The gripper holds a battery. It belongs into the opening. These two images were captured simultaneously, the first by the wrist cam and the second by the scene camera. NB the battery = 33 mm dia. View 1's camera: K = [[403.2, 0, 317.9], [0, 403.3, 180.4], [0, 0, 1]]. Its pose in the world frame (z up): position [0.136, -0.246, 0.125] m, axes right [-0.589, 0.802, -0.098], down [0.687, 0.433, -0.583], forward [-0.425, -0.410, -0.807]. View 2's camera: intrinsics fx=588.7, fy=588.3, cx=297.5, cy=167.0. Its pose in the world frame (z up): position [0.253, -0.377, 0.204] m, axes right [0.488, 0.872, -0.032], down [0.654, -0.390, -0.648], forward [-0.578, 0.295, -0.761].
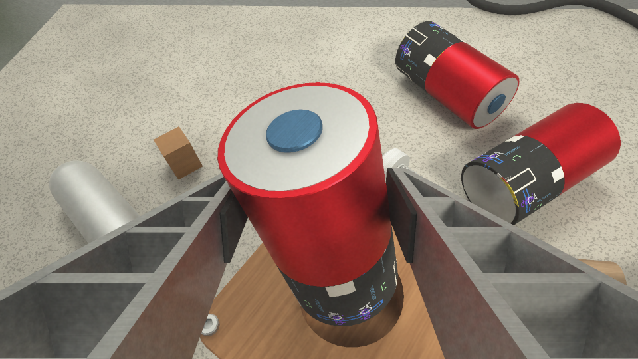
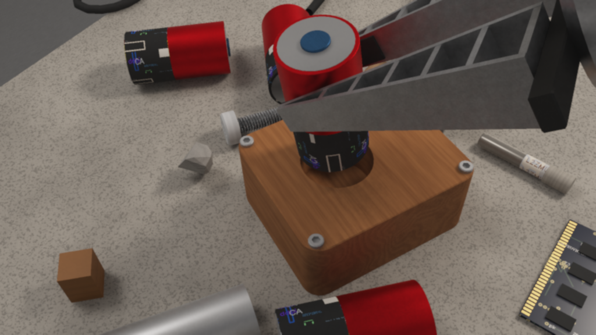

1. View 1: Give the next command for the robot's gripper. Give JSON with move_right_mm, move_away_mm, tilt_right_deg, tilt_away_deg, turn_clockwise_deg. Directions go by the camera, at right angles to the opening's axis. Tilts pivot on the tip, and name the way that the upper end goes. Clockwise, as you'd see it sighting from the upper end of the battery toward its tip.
{"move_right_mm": 1.4, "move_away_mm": -1.6, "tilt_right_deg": 6, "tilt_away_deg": -5, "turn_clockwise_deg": 0}
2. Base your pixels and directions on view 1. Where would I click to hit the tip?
[344, 274]
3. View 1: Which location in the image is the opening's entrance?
[350, 292]
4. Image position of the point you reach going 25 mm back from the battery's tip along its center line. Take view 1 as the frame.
[329, 230]
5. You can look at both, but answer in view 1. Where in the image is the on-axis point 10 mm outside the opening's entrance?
[349, 281]
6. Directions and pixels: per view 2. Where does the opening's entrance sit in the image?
[336, 159]
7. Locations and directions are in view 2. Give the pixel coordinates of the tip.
[333, 143]
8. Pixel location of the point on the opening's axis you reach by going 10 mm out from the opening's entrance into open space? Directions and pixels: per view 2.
[337, 144]
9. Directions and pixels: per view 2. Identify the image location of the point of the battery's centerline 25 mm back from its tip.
[326, 106]
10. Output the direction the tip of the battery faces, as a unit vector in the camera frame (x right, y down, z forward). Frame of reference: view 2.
[0.15, 0.59, 0.80]
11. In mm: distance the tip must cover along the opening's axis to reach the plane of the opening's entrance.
11.9 mm
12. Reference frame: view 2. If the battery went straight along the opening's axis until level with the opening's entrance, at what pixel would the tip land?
[332, 160]
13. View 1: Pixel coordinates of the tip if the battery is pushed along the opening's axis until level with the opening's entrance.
[346, 288]
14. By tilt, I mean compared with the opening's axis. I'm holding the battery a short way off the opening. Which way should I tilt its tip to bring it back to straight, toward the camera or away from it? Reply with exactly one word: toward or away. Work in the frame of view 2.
toward
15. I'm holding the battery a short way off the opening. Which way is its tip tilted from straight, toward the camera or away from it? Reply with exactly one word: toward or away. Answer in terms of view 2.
away
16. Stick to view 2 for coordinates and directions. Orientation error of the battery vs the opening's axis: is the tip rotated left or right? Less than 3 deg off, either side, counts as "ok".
right
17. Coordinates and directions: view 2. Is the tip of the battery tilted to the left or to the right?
The tip is tilted to the right.
